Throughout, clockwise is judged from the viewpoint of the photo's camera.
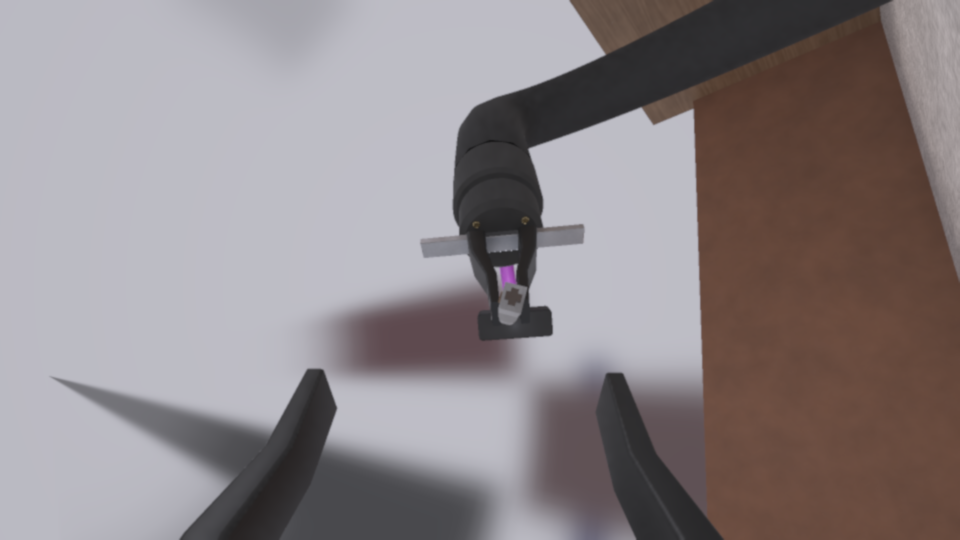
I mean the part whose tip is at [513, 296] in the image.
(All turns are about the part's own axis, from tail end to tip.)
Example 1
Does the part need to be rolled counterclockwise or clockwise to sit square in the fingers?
counterclockwise
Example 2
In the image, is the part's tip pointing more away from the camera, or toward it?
toward
